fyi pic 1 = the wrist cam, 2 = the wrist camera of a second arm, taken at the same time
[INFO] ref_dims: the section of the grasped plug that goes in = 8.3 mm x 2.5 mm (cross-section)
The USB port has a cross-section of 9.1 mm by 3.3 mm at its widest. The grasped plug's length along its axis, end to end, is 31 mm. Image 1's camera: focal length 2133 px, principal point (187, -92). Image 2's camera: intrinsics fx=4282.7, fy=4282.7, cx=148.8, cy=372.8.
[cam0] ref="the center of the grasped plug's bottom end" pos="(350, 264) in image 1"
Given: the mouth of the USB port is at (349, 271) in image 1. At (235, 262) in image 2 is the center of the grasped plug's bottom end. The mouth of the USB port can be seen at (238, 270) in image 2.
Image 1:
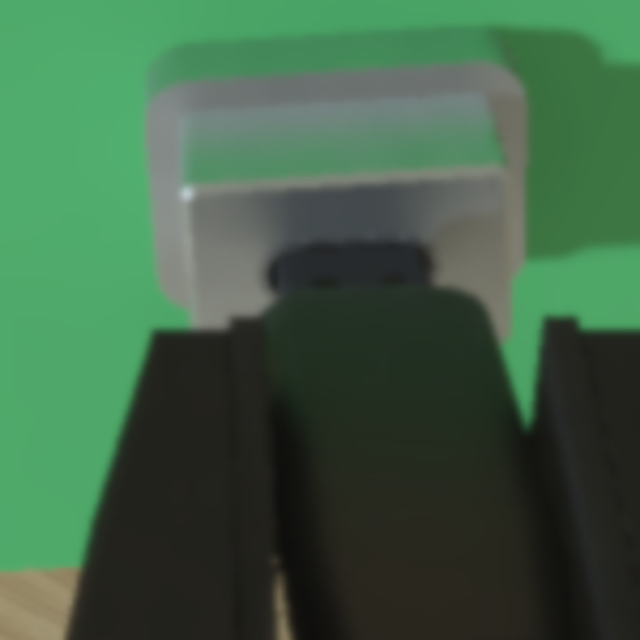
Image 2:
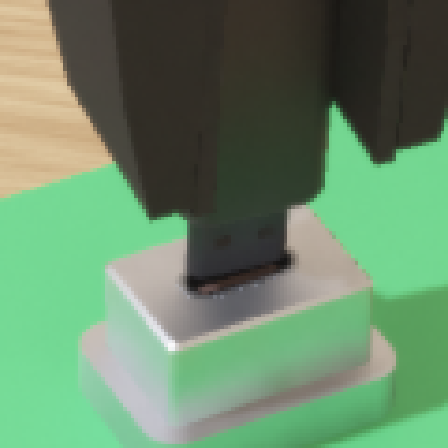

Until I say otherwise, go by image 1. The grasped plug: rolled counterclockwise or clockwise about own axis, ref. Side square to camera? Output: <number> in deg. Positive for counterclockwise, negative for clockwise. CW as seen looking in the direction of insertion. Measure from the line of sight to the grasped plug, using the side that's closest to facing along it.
-13
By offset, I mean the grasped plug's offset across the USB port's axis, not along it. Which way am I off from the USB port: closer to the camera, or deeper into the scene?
Closer to the camera.
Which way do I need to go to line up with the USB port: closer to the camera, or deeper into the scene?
Deeper into the scene.
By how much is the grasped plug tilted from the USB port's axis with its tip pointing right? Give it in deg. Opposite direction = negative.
-3
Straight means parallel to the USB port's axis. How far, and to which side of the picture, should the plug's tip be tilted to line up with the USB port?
3° to the right
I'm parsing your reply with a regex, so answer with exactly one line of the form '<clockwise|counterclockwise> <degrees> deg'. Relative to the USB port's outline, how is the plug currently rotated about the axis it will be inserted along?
clockwise 4 deg
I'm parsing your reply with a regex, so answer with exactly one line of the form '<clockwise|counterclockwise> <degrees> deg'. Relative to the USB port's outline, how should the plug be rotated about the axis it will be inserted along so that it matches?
counterclockwise 4 deg
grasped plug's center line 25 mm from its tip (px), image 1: (428, 597)
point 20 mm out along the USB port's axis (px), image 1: (386, 524)
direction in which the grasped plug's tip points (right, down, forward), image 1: [-0.07, -0.43, 0.90]
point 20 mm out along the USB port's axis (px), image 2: (241, 60)
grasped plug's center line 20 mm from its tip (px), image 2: (250, 49)
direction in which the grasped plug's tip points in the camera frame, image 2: [-0.05, 0.77, 0.63]
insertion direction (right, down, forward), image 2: [0.00, 0.76, 0.65]
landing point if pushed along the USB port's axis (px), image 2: (235, 265)
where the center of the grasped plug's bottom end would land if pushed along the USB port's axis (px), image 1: (349, 260)
